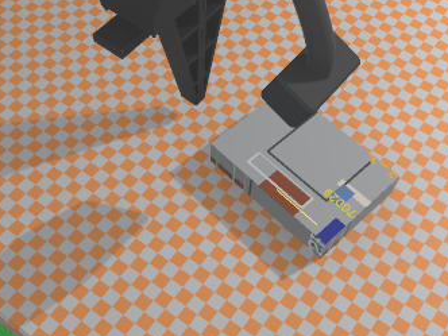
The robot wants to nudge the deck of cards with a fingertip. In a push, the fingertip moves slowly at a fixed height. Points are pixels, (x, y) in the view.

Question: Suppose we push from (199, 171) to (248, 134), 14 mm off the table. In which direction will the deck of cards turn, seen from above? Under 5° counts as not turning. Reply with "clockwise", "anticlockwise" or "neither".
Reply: clockwise
